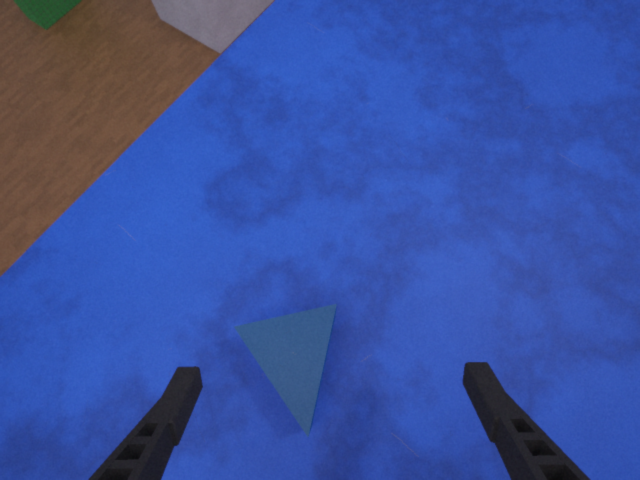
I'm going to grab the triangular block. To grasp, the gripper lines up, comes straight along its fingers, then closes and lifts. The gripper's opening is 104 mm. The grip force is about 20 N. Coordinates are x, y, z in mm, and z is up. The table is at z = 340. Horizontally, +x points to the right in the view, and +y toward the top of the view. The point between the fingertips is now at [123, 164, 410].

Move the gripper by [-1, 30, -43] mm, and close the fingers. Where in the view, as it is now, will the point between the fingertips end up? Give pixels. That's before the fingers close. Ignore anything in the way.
[329, 315]

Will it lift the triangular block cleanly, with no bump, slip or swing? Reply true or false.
true

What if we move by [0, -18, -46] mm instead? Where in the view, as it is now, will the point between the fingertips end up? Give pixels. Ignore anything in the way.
[331, 412]

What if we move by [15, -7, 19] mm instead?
[375, 397]

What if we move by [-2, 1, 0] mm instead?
[325, 372]

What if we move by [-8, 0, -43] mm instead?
[314, 374]

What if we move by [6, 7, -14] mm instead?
[345, 359]

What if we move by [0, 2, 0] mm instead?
[331, 370]

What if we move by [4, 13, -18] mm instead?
[339, 344]
